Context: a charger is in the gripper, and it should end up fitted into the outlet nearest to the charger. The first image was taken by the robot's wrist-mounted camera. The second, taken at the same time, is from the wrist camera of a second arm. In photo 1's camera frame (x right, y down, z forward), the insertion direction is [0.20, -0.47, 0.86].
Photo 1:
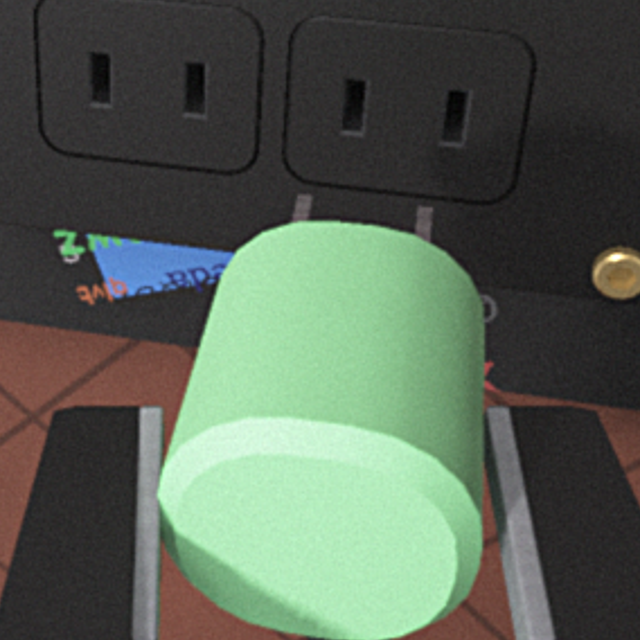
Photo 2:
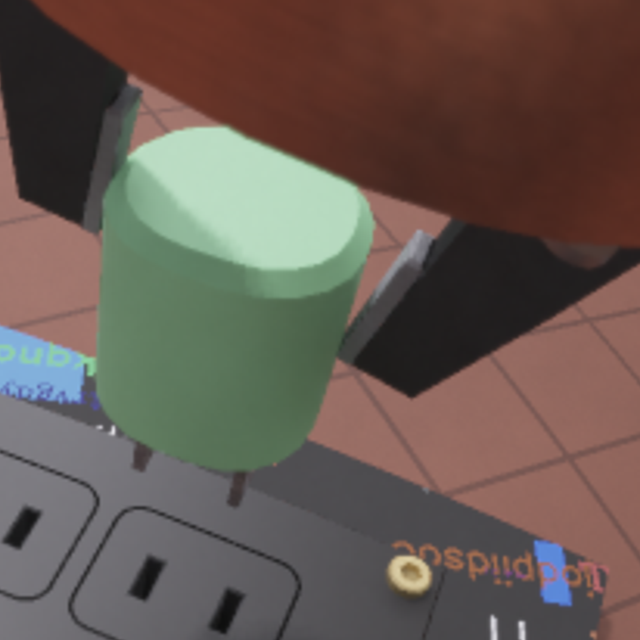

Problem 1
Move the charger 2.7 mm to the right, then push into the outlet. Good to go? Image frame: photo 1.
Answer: No. Tilt the charger's rear end 3° nearer to the camera, pivoting on its tip. Then make that move, and guide it straight in.

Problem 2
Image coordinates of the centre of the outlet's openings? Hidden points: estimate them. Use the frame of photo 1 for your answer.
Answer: (404, 112)

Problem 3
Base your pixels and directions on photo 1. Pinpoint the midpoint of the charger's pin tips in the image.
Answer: (363, 223)

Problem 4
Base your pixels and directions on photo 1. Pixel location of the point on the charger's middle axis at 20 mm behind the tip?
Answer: (345, 342)

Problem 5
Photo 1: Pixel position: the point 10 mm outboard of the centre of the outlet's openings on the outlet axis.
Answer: (399, 150)

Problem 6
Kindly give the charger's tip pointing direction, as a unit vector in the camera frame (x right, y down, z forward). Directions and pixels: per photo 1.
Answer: [0.19, -0.51, 0.84]

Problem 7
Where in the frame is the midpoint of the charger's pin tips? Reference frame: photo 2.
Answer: (193, 472)

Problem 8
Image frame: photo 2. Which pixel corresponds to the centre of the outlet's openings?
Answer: (187, 594)

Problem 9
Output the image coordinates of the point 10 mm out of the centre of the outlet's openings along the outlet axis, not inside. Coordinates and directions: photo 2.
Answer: (196, 555)

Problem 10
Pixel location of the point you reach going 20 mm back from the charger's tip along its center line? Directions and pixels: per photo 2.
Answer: (212, 366)

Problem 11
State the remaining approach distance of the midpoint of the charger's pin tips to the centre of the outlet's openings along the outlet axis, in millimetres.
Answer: 27.0 mm

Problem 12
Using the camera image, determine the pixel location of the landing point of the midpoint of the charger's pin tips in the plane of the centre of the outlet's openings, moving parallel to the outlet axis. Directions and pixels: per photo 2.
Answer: (169, 588)

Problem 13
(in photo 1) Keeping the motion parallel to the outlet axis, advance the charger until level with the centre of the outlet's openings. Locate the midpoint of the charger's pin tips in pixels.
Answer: (382, 111)

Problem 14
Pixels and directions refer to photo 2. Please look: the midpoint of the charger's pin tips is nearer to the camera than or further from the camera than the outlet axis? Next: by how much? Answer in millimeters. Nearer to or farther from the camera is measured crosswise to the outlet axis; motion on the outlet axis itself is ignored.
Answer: 0.4 mm further
